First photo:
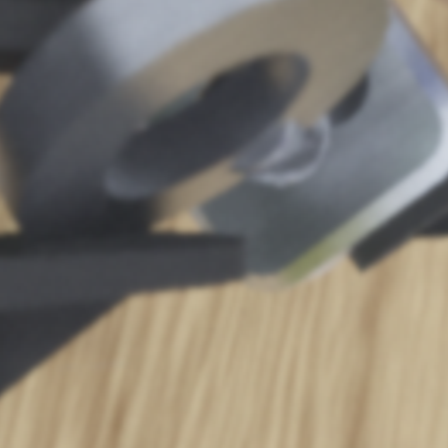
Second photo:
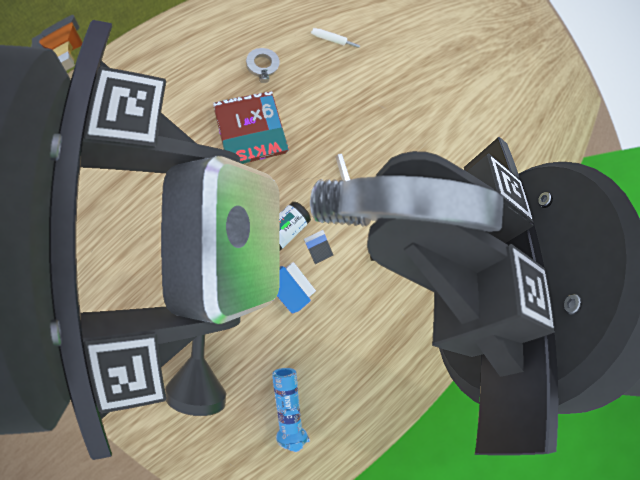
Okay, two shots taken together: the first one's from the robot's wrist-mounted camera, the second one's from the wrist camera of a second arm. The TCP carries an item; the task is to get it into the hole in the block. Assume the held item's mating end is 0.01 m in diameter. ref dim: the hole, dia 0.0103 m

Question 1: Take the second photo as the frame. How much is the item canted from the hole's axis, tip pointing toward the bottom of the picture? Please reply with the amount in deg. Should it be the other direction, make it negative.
-6
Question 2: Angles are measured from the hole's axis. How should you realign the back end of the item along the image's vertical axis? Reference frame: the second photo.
Tilt it up
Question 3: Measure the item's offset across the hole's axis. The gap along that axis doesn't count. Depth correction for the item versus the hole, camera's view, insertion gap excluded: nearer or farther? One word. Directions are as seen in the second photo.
nearer
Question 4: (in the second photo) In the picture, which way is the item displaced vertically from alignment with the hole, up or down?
Up
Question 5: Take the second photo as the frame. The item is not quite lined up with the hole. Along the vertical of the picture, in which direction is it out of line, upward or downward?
Upward
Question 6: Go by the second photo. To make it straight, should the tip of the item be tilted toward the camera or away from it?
The tip should be tilted 3° toward the camera.
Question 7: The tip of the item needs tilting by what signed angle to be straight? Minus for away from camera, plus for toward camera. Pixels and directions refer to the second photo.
+3°
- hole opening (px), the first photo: (326, 83)
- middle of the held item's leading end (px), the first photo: (283, 134)
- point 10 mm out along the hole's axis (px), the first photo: (302, 76)
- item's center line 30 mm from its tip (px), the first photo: (150, 79)
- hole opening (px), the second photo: (238, 226)
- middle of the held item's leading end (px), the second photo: (318, 200)
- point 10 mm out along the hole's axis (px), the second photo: (275, 225)
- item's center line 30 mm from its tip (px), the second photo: (456, 211)
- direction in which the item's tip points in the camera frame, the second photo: [-0.92, -0.10, 0.38]
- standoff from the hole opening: 19.3 mm
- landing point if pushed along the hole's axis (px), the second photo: (245, 204)
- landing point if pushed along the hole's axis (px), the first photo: (332, 137)
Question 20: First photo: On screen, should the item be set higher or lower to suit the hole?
higher
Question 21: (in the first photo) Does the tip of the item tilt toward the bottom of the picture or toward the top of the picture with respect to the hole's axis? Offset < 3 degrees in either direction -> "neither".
down
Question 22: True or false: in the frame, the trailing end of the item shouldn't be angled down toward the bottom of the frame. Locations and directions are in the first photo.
False
